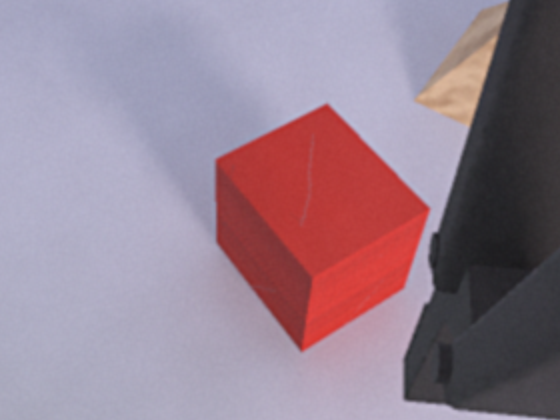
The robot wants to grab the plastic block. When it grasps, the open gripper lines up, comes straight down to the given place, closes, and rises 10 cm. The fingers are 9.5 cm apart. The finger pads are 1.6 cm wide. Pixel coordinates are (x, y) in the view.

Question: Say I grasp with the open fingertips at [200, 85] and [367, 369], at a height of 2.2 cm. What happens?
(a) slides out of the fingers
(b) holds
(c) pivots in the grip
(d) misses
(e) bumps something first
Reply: b
